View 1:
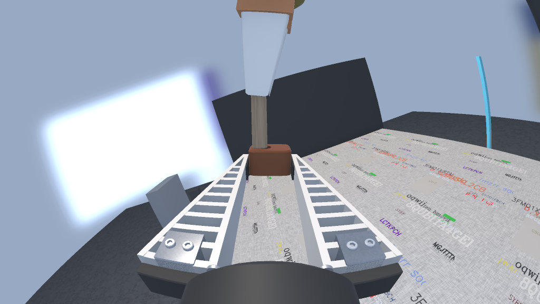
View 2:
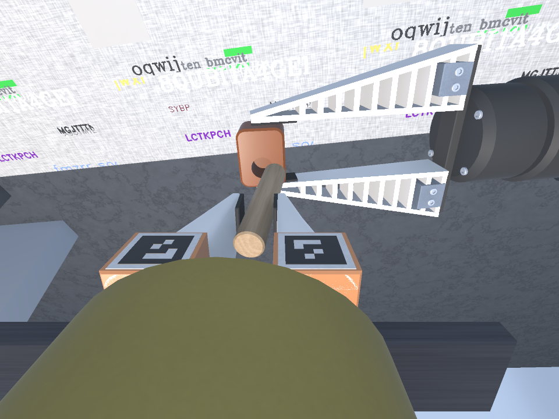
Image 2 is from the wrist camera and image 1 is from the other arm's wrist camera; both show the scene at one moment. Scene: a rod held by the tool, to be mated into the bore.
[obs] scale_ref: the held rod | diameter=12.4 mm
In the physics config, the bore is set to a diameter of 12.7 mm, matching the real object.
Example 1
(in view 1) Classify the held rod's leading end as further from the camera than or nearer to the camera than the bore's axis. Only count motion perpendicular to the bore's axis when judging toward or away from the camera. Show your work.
View 1: tip at (259, 148), bore at (263, 147)
View 2: tip at (274, 172), bore at (262, 168)
Let g be the gap along the axis, d the offset away from view 1's camera, and s the offset to the right in view 1
s ≈ -3.3 mm
In view 1 it looks -0.7 mm out along the axis: 0.98 g + 0.22 d = -0.7
In view 2 it looks 7.6 mm across the axis (right is positive): -0.97 d - 0.24 s = 7.6
Solving: g = 0.9 mm, d = -7.0 mm
So: nearer

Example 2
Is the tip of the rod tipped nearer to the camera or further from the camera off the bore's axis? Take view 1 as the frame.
nearer
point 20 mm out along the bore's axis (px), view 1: (263, 123)
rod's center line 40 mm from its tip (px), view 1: (258, 98)
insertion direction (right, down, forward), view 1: [0.00, 0.97, 0.24]
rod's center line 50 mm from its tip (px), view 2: (258, 217)
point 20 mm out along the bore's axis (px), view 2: (260, 181)
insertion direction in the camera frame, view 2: [0.00, -0.47, 0.88]
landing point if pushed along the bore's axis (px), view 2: (275, 172)
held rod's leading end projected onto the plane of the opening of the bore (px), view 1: (259, 149)

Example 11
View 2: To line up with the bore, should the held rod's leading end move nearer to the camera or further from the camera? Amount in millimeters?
nearer, 2.0 mm

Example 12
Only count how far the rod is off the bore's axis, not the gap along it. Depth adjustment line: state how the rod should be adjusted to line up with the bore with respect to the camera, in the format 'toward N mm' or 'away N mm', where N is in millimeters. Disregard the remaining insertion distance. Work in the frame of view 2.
toward 2.0 mm

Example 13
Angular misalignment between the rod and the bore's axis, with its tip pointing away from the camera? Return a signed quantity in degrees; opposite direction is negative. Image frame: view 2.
-2

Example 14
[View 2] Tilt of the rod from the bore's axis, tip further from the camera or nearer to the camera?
nearer

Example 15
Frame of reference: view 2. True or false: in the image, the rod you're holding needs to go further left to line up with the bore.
True

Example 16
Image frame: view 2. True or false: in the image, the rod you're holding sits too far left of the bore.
False
